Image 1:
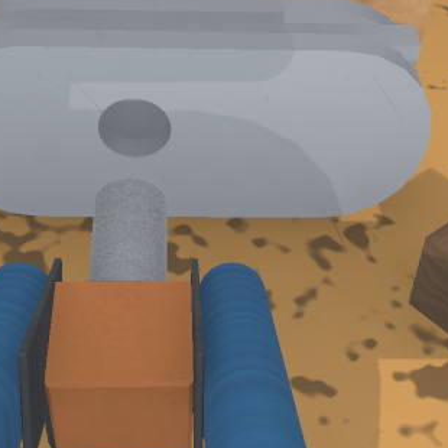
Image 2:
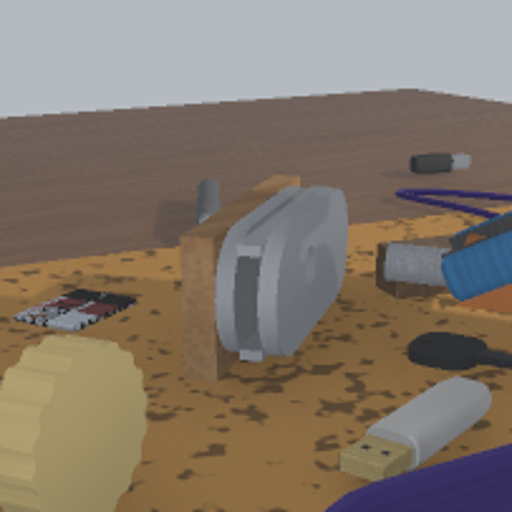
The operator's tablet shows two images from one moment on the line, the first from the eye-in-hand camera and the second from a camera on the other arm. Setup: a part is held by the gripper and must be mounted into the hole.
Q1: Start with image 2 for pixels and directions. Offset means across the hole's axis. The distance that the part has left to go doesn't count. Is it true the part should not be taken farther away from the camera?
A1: No
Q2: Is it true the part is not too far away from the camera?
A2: Yes
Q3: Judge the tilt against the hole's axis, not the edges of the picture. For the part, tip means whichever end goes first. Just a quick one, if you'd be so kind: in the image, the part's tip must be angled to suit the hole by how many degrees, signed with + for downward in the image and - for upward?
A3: +2.4°
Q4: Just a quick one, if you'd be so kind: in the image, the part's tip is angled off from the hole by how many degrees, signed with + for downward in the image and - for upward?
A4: -2.4°
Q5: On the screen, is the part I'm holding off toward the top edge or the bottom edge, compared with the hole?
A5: top
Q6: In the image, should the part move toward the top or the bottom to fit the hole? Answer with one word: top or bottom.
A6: bottom
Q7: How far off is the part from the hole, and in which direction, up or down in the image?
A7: 3.3 mm up
